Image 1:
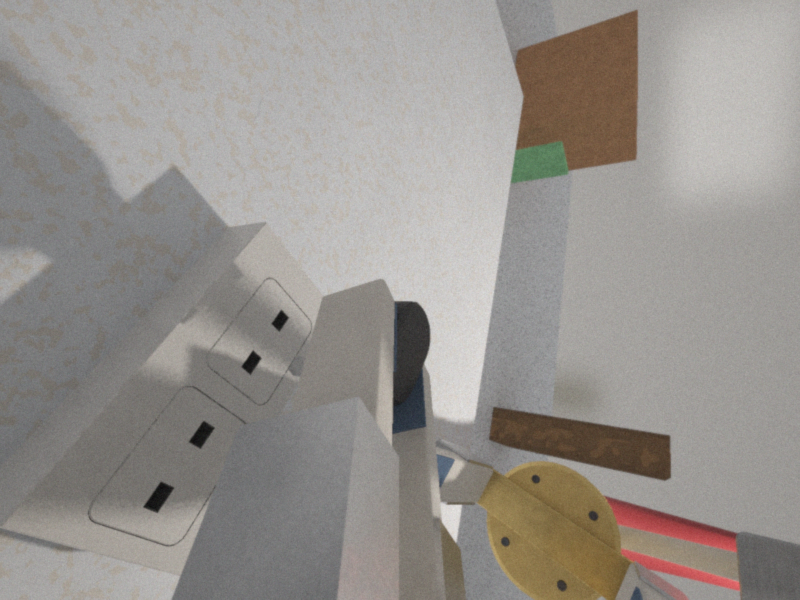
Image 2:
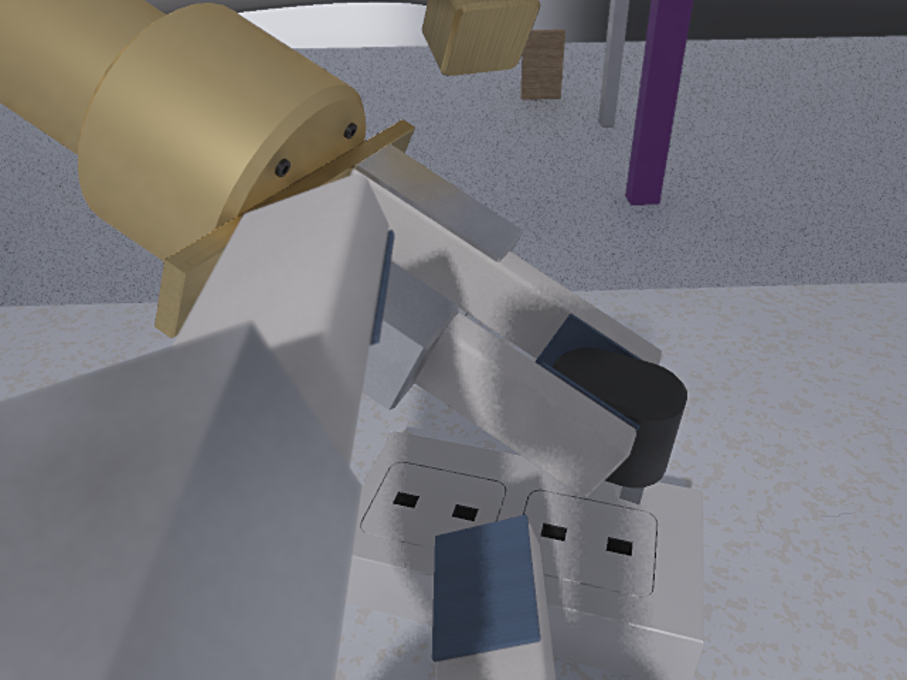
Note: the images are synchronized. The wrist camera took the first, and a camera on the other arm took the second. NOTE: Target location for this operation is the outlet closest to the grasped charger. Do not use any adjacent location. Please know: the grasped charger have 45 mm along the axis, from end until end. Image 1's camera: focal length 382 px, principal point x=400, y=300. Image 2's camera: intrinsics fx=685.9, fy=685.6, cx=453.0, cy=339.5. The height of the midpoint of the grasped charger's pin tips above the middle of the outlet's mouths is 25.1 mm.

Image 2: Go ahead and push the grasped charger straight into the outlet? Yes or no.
No. Tilt the grasped charger's back end 3 degrees to the left and 2 degrees further from the camera, pivoting on its tip. Twist it 7 degrees anticlockwise, as seen from its back end. Move the grasped charger 0.6 mm to the left. Then slide it straight in.
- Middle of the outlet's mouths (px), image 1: x=266, y=340
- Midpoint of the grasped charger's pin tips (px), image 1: x=309, y=344
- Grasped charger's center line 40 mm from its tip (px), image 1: x=399, y=350
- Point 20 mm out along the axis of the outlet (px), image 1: x=299, y=344
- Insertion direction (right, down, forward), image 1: [-0.85, -0.01, 0.53]
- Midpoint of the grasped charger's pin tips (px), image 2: x=595, y=486
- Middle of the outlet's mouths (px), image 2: x=586, y=539
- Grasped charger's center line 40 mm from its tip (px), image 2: x=616, y=390
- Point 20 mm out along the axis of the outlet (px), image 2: x=592, y=497
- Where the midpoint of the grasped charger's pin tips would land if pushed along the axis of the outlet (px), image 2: x=588, y=539
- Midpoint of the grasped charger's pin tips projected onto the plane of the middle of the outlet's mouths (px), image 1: x=267, y=339
